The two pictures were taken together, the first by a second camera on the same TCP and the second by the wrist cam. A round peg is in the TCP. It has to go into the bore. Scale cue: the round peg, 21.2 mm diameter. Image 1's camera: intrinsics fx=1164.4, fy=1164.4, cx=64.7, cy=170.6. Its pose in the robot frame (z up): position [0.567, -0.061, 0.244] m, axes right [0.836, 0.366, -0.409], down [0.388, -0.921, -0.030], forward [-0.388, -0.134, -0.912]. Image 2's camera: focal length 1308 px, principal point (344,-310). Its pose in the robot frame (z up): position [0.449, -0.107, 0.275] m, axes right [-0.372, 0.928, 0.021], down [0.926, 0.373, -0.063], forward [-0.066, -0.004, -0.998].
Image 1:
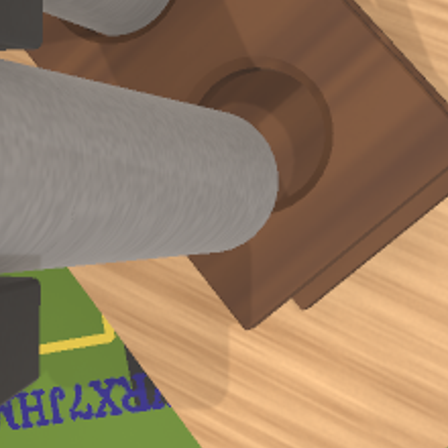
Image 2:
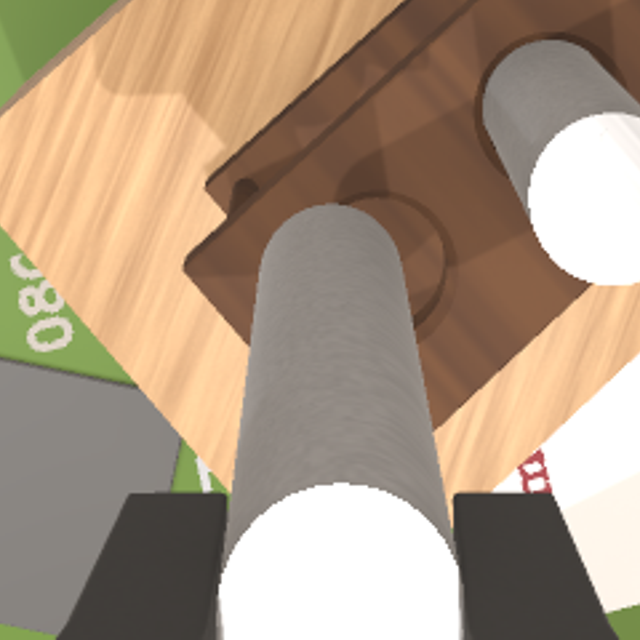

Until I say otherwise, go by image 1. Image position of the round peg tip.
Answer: (208,181)

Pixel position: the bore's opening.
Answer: (252,135)

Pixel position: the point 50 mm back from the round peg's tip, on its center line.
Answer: (59,171)

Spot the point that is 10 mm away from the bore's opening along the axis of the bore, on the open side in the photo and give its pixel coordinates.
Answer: (235,131)

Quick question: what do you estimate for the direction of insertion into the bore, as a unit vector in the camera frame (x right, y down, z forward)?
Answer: [0.41, 0.03, 0.91]

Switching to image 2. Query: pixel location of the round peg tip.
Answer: (330,278)

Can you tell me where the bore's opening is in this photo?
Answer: (378,272)

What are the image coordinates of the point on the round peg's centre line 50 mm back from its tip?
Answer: (335,436)

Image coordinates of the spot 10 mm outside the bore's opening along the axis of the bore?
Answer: (381,298)

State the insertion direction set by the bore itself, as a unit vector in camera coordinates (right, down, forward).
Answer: [-0.02, 0.06, 1.00]

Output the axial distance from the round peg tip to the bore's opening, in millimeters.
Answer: 11.5 mm

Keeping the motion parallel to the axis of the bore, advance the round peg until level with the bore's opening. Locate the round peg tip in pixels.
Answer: (330,250)

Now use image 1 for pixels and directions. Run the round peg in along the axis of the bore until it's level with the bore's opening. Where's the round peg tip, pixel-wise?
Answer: (230,183)

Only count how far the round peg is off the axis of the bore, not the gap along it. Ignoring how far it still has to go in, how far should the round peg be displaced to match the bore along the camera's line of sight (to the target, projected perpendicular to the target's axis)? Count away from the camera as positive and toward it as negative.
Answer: -2.5 mm

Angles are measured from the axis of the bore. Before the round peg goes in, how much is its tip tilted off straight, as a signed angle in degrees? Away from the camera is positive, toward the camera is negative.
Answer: -2°

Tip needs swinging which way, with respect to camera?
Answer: Away from the camera.

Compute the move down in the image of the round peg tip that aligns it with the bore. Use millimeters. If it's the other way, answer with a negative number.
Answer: -7.9

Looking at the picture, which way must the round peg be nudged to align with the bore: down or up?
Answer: Up

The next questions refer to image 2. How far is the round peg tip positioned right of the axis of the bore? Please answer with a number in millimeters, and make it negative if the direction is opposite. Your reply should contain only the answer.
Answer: -7.2

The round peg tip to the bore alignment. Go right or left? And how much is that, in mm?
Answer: right, 7.2 mm
